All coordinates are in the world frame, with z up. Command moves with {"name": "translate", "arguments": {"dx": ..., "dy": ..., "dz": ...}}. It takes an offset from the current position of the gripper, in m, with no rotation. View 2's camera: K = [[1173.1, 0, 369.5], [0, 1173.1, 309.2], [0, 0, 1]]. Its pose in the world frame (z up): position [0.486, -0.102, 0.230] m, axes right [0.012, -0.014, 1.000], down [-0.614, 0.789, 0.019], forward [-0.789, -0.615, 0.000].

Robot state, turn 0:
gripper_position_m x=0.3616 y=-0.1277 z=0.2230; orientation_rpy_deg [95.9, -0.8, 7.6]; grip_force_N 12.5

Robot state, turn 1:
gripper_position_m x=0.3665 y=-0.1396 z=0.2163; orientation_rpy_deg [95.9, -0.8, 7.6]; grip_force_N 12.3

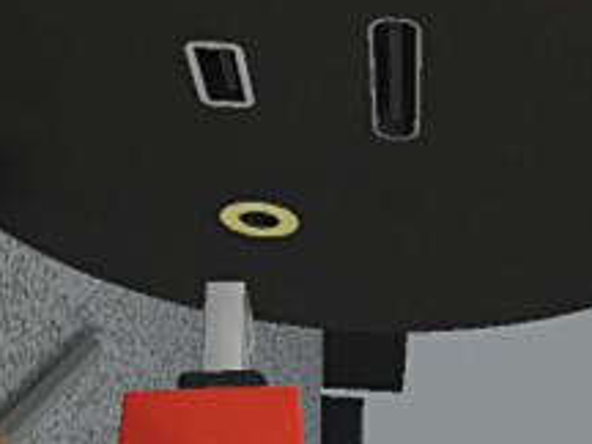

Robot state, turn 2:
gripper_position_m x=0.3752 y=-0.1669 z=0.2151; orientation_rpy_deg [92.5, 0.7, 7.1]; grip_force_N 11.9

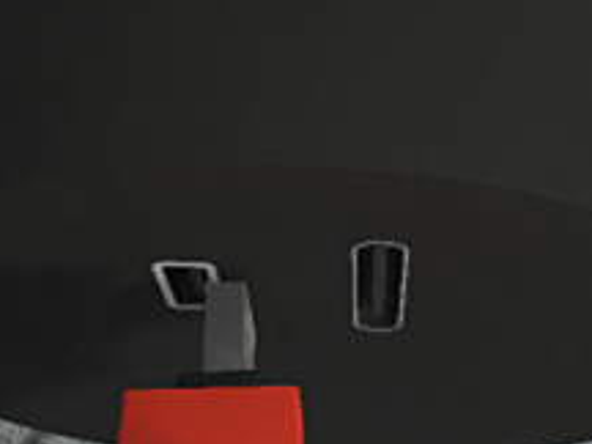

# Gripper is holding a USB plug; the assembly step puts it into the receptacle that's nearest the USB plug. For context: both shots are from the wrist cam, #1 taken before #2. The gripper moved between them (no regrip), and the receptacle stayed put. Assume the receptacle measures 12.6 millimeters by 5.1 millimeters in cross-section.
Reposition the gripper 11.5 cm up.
{"name": "translate", "arguments": {"dx": 0.0000, "dy": 0.0000, "dz": 0.1150}}
